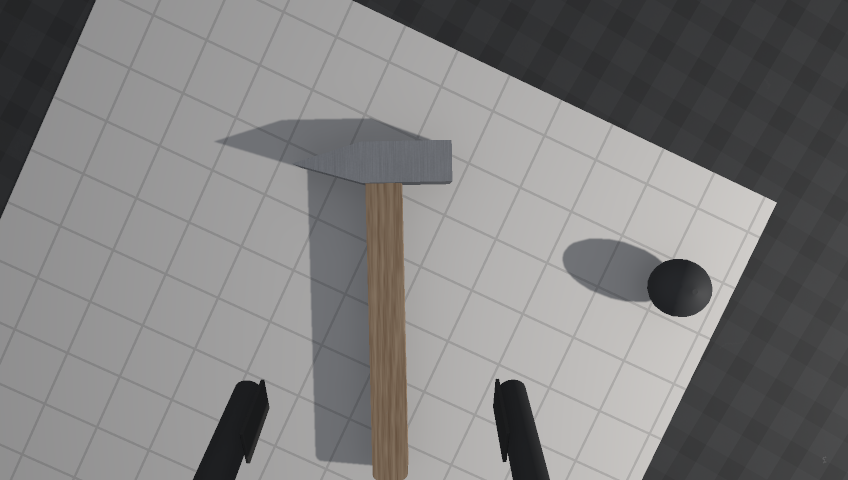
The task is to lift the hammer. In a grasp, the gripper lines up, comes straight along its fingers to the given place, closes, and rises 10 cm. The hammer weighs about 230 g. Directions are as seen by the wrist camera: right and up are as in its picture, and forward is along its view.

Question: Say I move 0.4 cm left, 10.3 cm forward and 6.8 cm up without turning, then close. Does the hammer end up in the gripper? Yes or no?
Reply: Yes

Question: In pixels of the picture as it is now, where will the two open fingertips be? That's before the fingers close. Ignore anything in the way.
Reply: (322, 202) and (459, 202)

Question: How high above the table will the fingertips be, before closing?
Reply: 0.8 cm

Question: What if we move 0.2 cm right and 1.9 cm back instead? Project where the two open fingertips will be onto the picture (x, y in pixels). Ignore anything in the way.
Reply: (252, 415) and (510, 414)

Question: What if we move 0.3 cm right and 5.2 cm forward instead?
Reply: (313, 354) and (482, 354)

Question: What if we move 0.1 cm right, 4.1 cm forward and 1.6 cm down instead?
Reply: (301, 401) and (480, 401)

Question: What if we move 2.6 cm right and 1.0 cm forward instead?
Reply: (354, 384) and (566, 383)

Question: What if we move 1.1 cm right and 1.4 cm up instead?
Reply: (300, 347) and (527, 347)

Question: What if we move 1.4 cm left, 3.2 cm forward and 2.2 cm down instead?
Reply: (257, 426) and (446, 426)

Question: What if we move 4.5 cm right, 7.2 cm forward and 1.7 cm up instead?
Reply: (415, 307) and (570, 307)

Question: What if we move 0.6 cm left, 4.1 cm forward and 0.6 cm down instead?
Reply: (285, 375) and (464, 374)
